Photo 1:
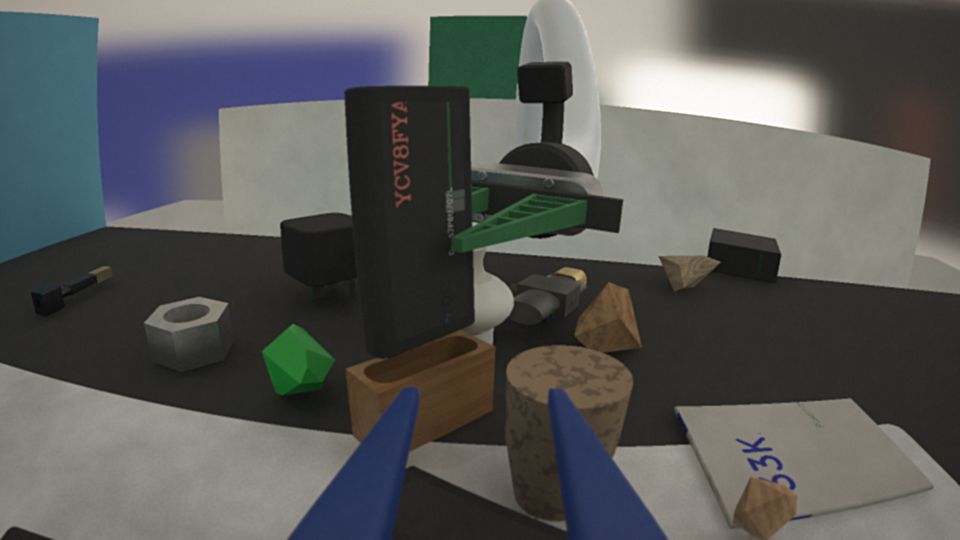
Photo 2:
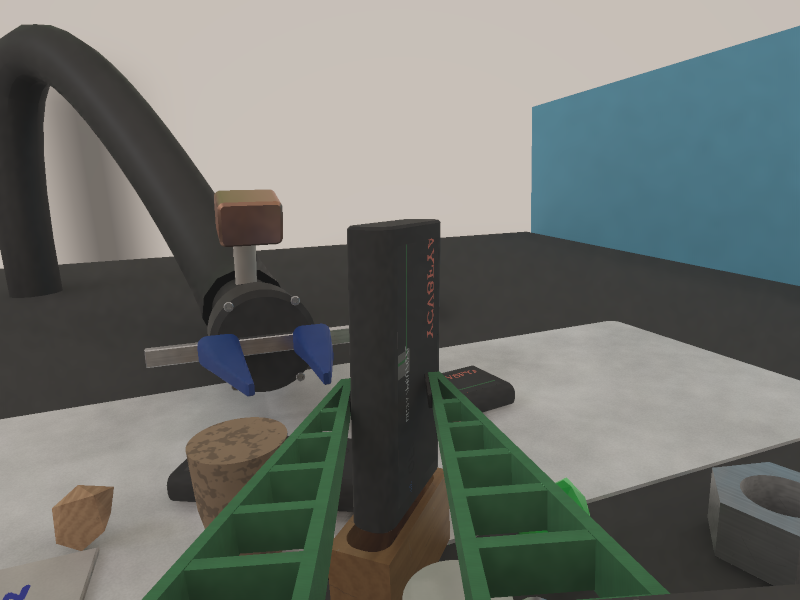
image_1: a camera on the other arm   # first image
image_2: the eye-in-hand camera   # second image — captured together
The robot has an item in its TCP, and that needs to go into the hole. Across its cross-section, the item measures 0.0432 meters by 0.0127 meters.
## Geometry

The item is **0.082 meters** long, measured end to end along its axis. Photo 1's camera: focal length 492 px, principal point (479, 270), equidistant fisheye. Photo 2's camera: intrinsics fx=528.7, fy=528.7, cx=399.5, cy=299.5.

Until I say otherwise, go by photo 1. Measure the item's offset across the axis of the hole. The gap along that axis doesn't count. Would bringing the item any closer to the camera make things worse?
No
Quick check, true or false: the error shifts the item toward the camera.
False
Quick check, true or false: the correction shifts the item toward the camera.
True
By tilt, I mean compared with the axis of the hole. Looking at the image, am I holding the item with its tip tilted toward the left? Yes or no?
No
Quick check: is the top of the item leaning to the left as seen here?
Yes.
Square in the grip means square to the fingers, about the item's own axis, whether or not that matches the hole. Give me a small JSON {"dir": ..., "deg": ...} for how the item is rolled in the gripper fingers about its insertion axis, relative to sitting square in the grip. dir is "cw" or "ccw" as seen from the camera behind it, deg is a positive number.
{"dir": "cw", "deg": 24.2}
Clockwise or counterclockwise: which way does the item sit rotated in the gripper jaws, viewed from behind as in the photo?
Clockwise
